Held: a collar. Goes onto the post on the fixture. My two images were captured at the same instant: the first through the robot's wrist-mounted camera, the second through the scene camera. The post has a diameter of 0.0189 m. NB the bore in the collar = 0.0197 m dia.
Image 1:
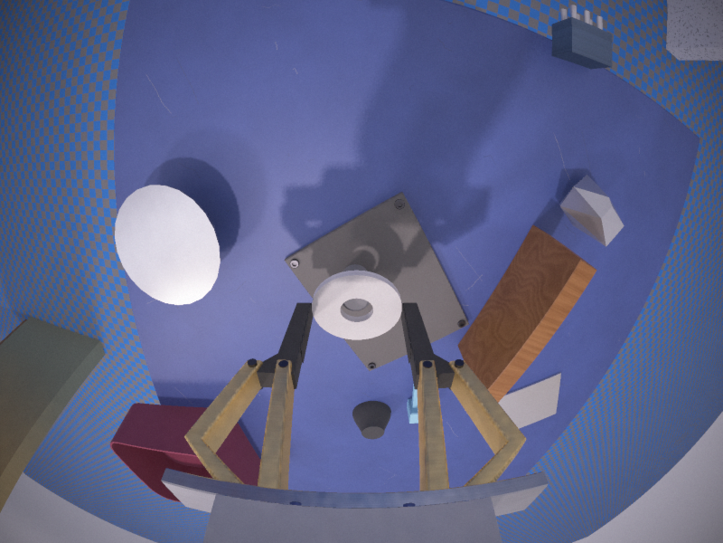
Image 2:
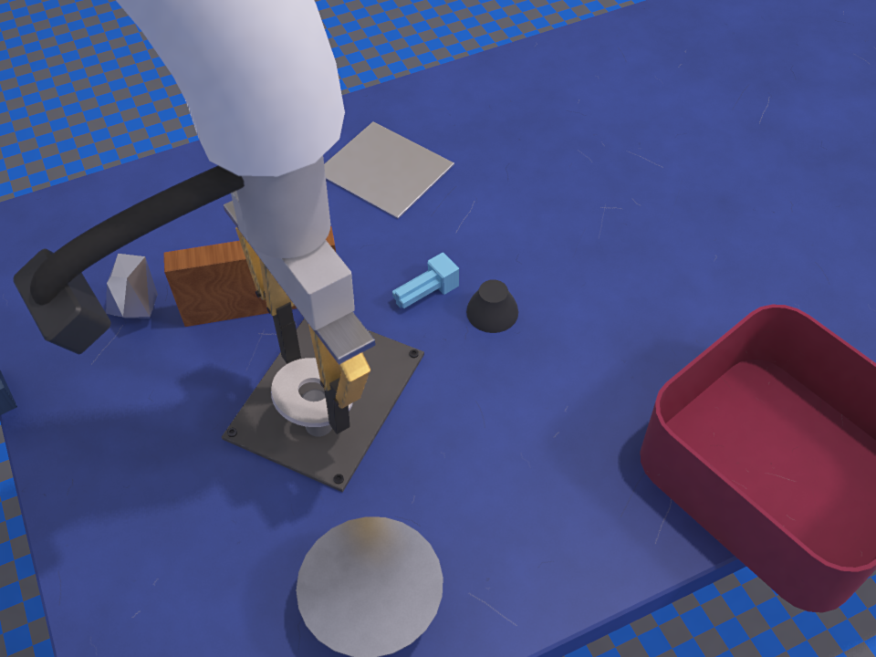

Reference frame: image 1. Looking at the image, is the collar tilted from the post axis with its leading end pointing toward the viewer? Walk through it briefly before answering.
Leading end at (356, 305)
10 mm back along its center line: (356, 317)
If it were straight, that would be at (357, 314)
The difference has a component of 2.9 px away from the viewer
At about 1.44 px/mm, that's 2.9 / 1.44 = 2.0 mm
Its back end leans asin(2.0 / 10) = 12° that way, so its leading end points toward the viewer
Answer: yes
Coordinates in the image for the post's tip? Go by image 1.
(355, 299)
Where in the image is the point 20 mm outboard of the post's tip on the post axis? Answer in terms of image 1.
(355, 318)
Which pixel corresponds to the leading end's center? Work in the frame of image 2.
(312, 394)
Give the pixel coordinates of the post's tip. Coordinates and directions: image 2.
(313, 399)
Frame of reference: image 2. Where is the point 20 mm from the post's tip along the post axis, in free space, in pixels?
(310, 382)
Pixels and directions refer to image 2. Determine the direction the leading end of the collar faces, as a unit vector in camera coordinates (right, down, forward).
[-0.16, 0.66, 0.73]
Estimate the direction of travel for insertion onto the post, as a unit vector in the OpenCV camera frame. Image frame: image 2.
[0.02, 0.59, 0.80]
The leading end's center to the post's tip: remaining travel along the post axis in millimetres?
5.5 mm
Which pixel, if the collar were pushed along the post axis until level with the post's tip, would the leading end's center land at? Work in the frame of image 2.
(313, 398)
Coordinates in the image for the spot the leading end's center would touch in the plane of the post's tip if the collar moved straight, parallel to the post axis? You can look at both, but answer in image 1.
(356, 300)
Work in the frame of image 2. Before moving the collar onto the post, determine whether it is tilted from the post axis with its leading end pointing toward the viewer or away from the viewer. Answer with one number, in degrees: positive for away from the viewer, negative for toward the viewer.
-3
